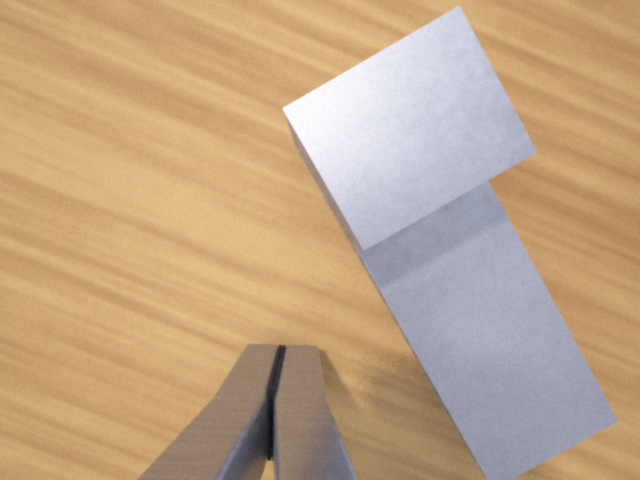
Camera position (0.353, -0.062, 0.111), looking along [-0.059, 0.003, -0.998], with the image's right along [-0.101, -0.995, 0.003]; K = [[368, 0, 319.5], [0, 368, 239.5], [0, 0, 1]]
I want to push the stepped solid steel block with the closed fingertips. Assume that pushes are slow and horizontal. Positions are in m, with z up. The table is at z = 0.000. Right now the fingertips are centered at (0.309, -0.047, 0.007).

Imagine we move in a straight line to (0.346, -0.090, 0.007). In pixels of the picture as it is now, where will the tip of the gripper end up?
(419, 232)

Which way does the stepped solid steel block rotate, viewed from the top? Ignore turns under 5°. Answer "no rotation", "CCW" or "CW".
no rotation
